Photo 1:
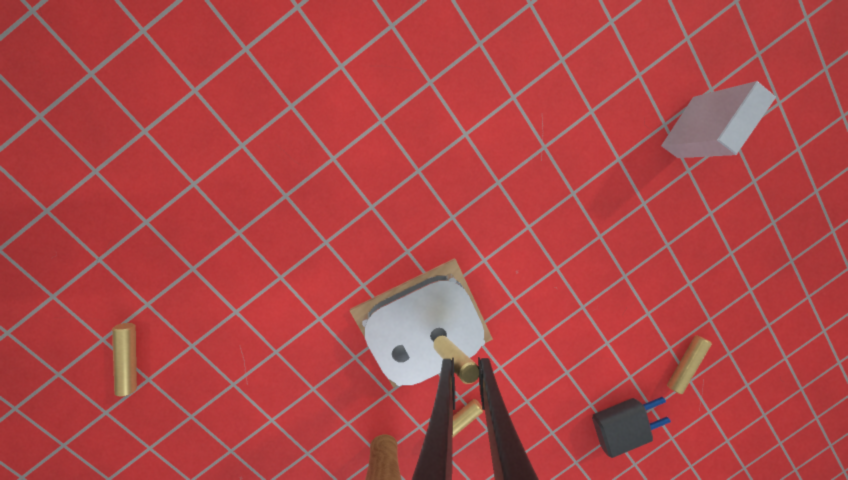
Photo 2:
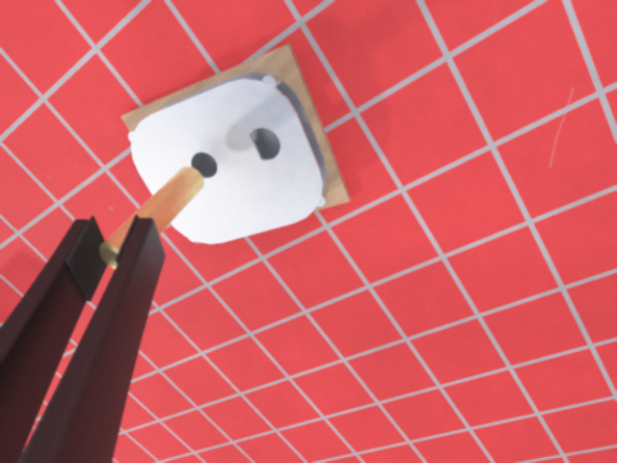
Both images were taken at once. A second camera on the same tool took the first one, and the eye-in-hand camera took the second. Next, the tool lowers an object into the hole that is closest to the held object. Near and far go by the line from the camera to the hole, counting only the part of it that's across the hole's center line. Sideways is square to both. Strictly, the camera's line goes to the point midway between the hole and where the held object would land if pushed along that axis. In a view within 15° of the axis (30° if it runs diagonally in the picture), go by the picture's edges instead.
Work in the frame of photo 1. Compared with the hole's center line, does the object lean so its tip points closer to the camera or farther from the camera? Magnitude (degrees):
farther, 7 deg
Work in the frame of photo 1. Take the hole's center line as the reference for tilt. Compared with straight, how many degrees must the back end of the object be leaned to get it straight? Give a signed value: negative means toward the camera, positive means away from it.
+7°
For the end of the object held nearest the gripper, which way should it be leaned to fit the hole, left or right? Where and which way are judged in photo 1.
left
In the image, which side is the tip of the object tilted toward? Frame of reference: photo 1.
Left
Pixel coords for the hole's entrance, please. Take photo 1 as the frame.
[438, 335]
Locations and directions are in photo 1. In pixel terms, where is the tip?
[441, 343]
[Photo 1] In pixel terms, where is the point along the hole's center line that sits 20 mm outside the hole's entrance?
[443, 352]
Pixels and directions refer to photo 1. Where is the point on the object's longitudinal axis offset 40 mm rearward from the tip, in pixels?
[466, 370]
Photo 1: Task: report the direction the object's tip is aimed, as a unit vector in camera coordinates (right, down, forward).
[-0.26, -0.01, 0.97]
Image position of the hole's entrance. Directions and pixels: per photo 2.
[204, 165]
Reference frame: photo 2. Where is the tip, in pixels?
[192, 177]
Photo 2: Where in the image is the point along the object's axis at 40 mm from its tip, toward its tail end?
[122, 249]
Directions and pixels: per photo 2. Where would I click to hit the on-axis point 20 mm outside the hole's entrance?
[182, 187]
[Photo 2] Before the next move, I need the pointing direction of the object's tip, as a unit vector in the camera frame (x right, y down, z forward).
[0.35, -0.63, 0.70]
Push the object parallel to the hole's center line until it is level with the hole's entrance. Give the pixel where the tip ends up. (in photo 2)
[204, 165]
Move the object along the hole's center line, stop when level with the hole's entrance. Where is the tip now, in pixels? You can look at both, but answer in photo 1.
[438, 335]
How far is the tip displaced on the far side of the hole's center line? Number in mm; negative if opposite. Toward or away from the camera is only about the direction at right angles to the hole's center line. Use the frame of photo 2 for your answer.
0.1
